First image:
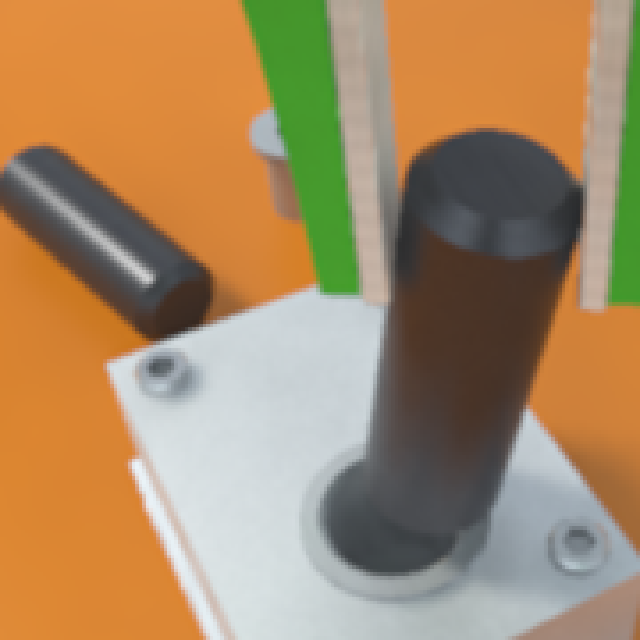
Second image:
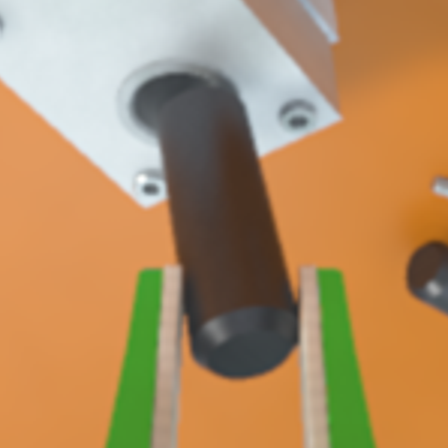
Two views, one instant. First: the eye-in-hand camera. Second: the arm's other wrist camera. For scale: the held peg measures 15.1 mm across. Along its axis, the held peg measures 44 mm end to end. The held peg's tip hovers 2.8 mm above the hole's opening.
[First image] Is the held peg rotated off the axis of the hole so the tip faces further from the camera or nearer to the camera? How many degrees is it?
1 degree further
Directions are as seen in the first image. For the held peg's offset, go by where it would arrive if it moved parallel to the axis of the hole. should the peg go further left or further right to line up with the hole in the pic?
further left
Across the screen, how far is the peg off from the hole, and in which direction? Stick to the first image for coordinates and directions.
3.9 mm to the right
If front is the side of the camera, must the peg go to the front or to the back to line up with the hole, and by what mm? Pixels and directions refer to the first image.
To the front, 1.3 mm.
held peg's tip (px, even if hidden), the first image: (430, 485)
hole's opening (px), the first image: (395, 512)
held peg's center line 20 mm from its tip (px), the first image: (456, 366)
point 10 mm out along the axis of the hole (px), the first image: (391, 458)
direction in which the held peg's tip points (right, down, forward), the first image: [-0.17, 0.63, 0.76]
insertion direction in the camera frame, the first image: [-0.02, 0.64, 0.77]
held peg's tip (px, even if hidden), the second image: (200, 112)
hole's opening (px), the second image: (178, 108)
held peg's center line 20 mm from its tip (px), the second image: (219, 208)
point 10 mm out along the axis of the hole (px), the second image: (177, 153)
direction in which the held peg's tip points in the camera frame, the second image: [-0.18, -0.59, 0.78]
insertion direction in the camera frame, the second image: [-0.03, -0.61, 0.79]
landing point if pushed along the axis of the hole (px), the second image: (200, 99)
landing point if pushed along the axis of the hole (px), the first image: (430, 500)
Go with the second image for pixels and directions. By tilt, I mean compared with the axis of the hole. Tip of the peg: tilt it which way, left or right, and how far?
9° to the right
